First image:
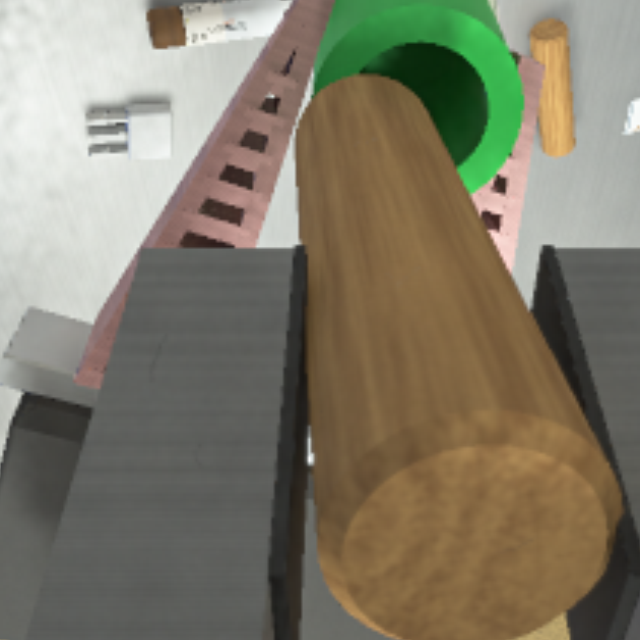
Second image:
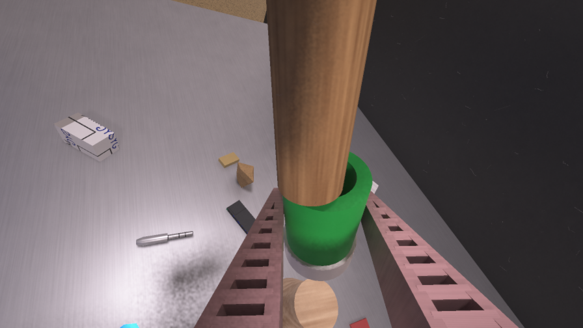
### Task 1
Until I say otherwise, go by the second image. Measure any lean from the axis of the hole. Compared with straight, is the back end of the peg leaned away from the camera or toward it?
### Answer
Away from the camera
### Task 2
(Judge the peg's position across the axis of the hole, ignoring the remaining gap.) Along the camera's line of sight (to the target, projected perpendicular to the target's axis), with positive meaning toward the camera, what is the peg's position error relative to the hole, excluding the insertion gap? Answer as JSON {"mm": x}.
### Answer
{"mm": 7}
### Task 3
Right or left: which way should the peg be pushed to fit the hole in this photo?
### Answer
It should be pushed to the right.
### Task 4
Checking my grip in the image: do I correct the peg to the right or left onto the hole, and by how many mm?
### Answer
Right, 5 mm
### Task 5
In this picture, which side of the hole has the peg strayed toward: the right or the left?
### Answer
It has strayed toward the left.
